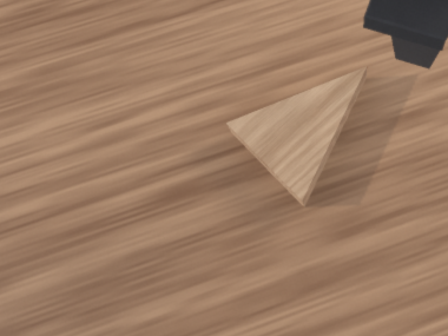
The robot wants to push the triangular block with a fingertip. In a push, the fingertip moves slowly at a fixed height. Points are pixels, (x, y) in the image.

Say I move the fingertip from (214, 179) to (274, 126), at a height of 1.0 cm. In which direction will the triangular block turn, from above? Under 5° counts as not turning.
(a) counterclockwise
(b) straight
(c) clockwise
c
